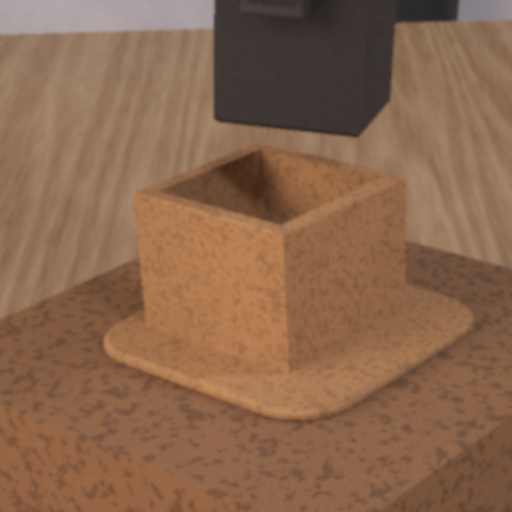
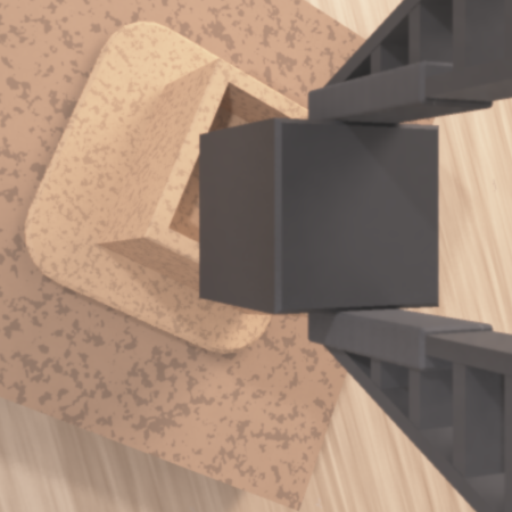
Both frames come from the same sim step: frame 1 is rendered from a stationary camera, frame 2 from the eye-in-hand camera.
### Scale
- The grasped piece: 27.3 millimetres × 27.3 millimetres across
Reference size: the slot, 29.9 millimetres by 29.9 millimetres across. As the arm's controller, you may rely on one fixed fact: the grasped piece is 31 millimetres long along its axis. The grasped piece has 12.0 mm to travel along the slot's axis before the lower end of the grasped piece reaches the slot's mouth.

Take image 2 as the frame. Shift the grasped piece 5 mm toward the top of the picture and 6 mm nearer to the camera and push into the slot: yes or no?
No. That move goes the wrong way. Swing the grasped piece's back end 3° toward the top of the picture and 4° further from the camera, pivoting on its leading end. Roll it 25° clockwise, as seen from its back end. Shift the grasped piece 5 mm toward the top of the picture and 6 mm further from the camera. Then slide it straight in.

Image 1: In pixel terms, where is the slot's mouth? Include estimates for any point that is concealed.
[270, 184]

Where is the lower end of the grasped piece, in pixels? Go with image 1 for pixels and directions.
[304, 113]

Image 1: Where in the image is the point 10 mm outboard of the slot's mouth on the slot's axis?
[268, 132]

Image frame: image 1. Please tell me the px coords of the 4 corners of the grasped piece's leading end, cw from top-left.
[218, 122], [256, 90], [385, 104], [357, 137]

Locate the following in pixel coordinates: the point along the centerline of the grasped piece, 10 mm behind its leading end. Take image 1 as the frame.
[306, 58]

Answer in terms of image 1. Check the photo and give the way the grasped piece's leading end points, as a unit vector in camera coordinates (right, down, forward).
[-0.05, 0.87, 0.49]

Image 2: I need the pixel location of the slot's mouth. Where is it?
[266, 189]

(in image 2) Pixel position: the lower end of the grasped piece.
[271, 216]

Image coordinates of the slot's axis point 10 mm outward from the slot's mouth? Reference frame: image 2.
[292, 183]

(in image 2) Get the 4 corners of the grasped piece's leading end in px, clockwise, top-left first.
[201, 138], [337, 143], [337, 288], [201, 293]

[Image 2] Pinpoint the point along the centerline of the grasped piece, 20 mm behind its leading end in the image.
[327, 216]

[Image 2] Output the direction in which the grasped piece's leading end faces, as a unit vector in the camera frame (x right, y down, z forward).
[-0.41, 0.00, 0.91]

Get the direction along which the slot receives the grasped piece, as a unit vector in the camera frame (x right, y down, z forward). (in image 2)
[-0.46, 0.07, 0.89]

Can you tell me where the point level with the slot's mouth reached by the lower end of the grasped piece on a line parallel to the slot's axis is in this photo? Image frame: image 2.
[240, 220]

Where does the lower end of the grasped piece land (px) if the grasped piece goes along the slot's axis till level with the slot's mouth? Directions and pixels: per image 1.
[306, 175]

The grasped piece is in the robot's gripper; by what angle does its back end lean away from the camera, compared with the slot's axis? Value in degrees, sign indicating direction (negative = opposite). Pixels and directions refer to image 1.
3

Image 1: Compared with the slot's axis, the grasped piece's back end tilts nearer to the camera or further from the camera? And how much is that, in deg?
Further, 3°
